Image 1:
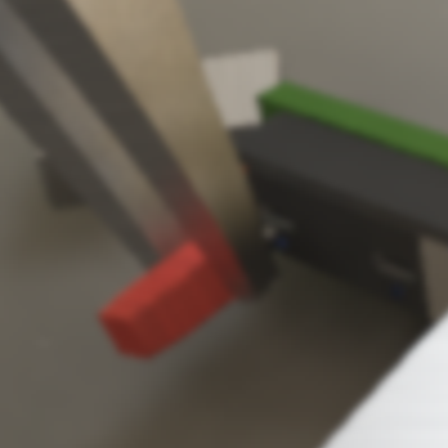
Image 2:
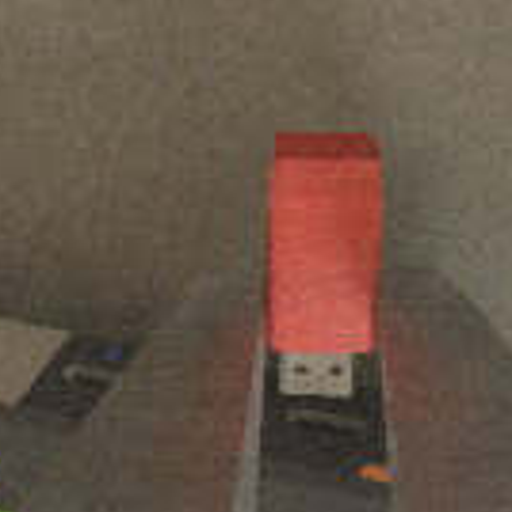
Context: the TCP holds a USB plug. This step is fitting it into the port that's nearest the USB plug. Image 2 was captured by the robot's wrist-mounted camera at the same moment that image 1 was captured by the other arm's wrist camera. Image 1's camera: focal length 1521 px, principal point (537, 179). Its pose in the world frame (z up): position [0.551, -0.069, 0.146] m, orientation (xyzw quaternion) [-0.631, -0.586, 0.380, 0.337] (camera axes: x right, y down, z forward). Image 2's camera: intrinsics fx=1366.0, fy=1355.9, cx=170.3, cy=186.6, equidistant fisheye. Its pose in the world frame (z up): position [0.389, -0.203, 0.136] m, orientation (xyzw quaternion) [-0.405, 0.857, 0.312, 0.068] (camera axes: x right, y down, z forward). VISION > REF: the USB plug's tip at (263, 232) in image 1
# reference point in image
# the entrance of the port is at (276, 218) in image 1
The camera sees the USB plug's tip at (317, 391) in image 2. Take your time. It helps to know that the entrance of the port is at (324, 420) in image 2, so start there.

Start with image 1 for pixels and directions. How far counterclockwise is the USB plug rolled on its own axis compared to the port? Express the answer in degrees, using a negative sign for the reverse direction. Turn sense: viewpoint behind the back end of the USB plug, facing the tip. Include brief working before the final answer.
Across its tip, its midline runs from (259, 225) to (267, 238)
Matched to the port, that would run from (261, 225) to (265, 238)
So it's rolled about 17° counterclockwise
Final answer: 17
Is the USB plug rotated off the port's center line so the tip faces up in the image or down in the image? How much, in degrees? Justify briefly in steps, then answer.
Tip at (263, 232)
20 mm back along its center line: (166, 304)
If it were straight, that would be at (161, 290)
The difference has a component of 14.4 px down in the image
At about 6.68 px/mm, that's 14.4 / 6.68 = 2.2 mm
Its back end leans asin(2.2 / 20) = 6° that way, so its tip points up in the image
Final answer: up, 6°
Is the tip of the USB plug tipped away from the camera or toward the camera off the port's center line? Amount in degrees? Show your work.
If it were straight, the USB plug would be seen about 60° from end-on
It's seen about 64° from end-on
Its back end leans 64 - 60 = 4° away from the camera, so its tip points toward the camera
Final answer: toward, 4°
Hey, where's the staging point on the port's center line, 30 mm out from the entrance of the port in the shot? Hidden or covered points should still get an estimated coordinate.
(121, 306)
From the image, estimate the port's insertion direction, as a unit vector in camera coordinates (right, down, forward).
[0.65, -0.42, 0.64]
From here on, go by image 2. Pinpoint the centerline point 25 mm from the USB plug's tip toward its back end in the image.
(325, 175)
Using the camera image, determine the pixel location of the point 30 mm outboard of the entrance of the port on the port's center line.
(325, 180)
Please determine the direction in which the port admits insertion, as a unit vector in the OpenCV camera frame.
[0.06, 0.87, 0.49]
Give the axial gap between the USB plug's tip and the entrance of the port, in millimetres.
3.6 mm
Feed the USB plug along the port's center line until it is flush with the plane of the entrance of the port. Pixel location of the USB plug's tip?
(317, 416)
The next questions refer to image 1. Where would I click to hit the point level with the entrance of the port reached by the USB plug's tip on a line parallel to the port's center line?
(280, 222)
